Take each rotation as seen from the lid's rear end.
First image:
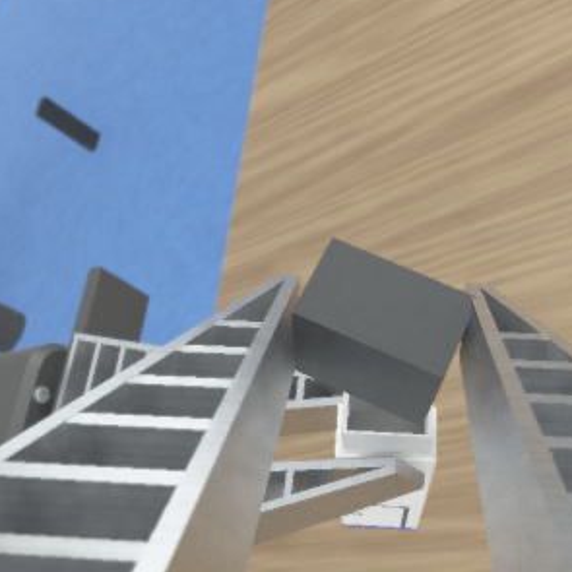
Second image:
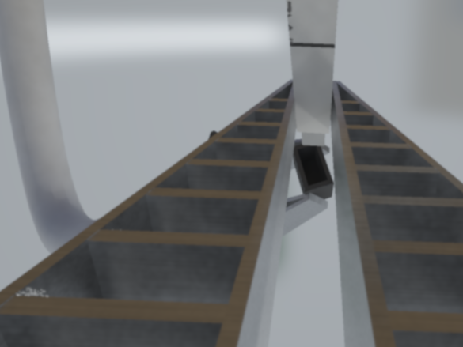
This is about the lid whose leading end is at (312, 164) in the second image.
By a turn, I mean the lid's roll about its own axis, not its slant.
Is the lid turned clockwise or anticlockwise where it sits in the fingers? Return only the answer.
Clockwise
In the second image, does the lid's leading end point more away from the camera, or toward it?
Toward
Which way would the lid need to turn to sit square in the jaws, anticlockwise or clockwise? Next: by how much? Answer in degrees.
21° anticlockwise
